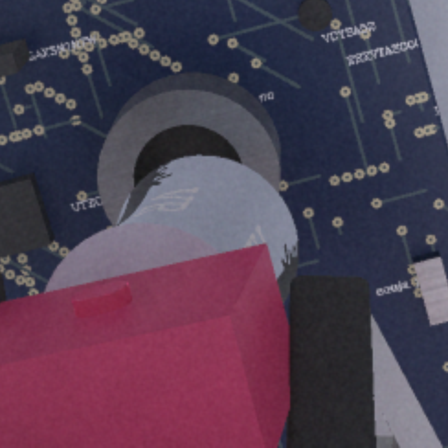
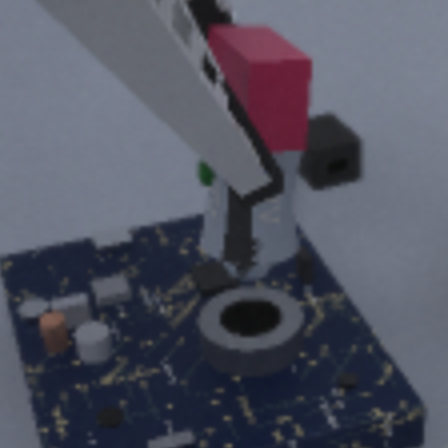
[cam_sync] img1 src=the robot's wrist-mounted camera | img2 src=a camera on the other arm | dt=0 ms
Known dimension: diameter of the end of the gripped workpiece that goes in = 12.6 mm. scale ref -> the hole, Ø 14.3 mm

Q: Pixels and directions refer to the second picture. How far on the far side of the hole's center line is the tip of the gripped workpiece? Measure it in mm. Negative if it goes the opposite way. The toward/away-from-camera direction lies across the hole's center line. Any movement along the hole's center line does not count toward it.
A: -4.8

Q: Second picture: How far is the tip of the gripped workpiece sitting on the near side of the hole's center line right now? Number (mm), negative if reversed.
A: 4.8

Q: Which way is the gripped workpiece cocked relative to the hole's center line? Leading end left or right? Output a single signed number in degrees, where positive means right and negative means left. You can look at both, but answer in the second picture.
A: -6

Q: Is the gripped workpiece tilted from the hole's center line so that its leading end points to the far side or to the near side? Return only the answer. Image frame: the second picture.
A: near side

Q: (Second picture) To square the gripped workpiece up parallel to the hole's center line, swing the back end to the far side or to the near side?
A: near side
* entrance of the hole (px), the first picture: (188, 178)
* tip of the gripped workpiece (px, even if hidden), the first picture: (218, 230)
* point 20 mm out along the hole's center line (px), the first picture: (173, 243)
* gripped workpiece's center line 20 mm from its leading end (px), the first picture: (177, 291)
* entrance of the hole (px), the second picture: (250, 317)
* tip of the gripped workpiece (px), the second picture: (247, 271)
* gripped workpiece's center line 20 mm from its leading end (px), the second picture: (251, 183)
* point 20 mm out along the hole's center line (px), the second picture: (246, 243)
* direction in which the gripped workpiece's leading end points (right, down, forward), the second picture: [-0.05, 0.86, 0.51]
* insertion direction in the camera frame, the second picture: [0.04, 0.78, 0.63]
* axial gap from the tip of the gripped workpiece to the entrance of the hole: 15.9 mm
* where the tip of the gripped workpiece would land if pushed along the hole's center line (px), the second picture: (251, 330)
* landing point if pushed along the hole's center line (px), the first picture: (226, 179)
